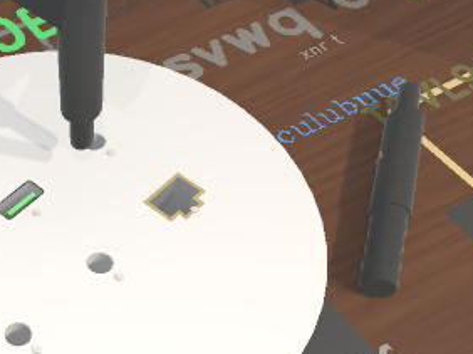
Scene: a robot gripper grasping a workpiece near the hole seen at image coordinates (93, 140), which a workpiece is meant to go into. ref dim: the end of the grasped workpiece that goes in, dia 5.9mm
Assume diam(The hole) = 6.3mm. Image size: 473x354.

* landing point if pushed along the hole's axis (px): (76, 164)

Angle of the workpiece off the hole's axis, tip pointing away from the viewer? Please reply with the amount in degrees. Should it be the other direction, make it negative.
10

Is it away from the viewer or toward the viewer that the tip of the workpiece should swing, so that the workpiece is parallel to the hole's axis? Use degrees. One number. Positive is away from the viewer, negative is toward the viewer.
-10
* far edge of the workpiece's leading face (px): (83, 130)
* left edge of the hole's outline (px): (81, 138)

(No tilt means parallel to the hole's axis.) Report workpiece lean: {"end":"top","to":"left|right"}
{"end":"top","to":"left"}
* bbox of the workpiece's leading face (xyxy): [70, 130, 93, 150]

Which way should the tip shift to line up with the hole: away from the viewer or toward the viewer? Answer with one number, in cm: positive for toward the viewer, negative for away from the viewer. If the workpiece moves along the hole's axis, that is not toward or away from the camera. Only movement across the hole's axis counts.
-0.94

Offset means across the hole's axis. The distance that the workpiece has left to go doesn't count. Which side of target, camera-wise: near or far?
Near.
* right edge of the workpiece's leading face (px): (93, 141)
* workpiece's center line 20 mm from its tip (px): (81, 87)

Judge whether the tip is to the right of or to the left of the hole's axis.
left

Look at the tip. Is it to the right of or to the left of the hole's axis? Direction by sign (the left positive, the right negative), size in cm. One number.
0.29
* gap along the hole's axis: 0.88 cm
